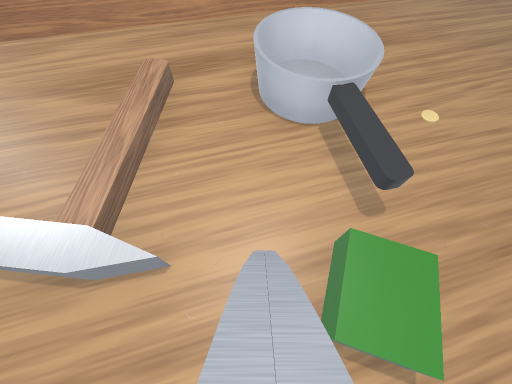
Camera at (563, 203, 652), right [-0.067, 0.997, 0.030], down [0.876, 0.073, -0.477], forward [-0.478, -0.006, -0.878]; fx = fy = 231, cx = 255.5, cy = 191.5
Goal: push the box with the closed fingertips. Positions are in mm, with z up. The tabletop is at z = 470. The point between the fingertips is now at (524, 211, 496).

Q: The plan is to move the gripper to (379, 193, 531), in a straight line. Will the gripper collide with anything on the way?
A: No

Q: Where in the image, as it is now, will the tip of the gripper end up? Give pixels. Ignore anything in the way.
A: (254, 68)

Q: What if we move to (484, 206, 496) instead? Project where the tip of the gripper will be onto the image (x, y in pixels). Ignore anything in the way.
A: (261, 198)
